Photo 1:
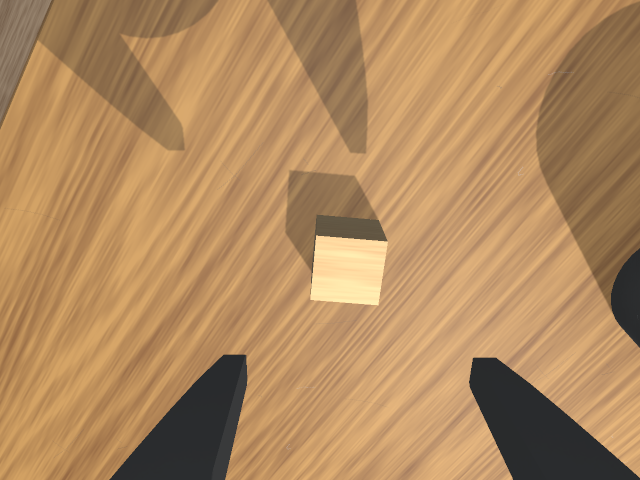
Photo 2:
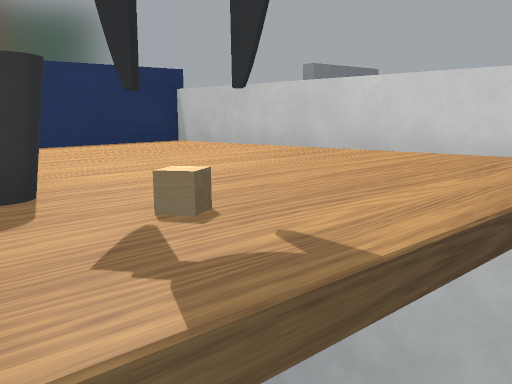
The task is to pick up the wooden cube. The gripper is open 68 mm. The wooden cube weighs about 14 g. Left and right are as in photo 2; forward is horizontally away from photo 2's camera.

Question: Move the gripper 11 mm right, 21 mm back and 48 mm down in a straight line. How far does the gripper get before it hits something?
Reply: All the way
